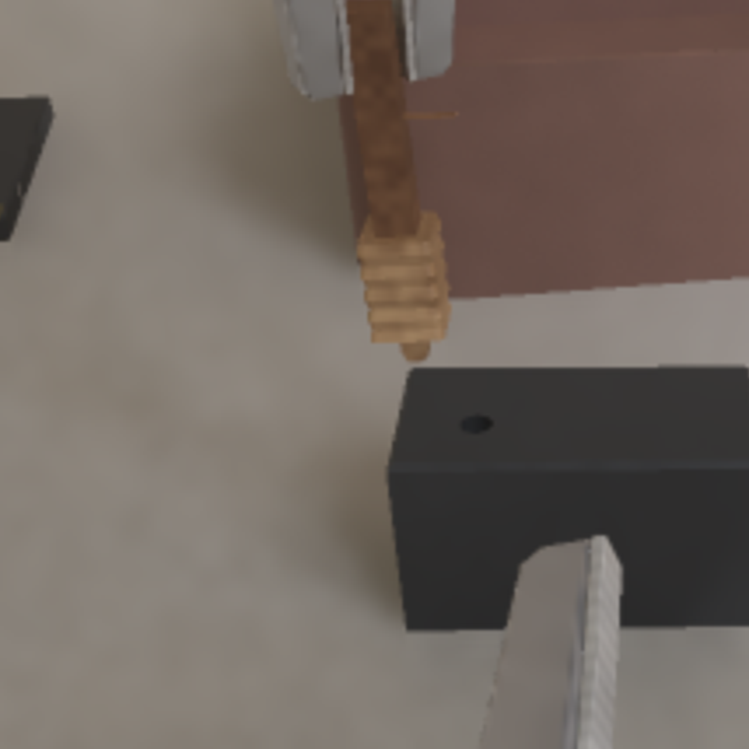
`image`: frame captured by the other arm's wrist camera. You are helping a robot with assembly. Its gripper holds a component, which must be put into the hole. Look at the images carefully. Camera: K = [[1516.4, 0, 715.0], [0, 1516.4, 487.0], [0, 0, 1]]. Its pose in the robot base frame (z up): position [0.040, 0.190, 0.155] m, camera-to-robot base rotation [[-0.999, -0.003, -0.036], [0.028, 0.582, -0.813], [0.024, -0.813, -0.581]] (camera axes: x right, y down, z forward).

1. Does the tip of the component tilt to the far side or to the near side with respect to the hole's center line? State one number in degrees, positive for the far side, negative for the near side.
-3

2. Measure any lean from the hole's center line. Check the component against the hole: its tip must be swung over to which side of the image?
Left

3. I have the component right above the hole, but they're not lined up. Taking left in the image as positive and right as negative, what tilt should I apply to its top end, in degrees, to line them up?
-2°

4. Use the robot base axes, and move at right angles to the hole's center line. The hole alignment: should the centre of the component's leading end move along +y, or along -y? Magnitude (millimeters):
1.3 mm +y

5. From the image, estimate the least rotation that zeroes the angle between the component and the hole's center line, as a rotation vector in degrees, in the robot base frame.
[-3, -3, 0]

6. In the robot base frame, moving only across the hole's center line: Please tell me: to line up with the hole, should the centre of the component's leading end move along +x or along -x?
-x

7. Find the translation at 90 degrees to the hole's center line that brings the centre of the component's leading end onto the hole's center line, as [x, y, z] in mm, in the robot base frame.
[-7.9, 1.3, 0.0]

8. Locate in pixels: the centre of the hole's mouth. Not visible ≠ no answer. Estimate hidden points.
(476, 424)

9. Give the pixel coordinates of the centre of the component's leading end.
(417, 357)

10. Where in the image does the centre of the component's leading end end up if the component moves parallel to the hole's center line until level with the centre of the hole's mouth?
(423, 419)

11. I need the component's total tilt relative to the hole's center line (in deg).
4
